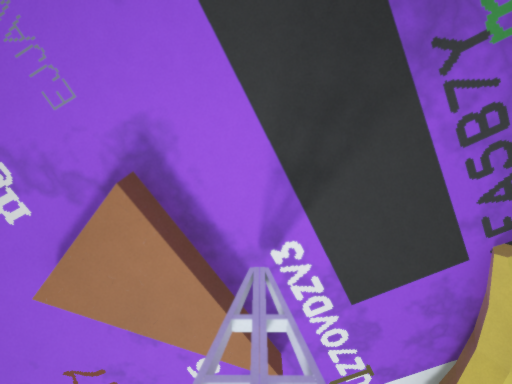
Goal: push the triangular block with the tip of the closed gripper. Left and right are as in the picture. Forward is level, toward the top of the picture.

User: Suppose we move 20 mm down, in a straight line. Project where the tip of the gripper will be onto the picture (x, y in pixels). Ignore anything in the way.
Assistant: [259, 245]

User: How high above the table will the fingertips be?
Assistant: -13 mm

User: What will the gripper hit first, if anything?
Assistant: The table

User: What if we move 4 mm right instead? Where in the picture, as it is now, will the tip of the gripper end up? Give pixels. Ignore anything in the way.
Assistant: [270, 271]
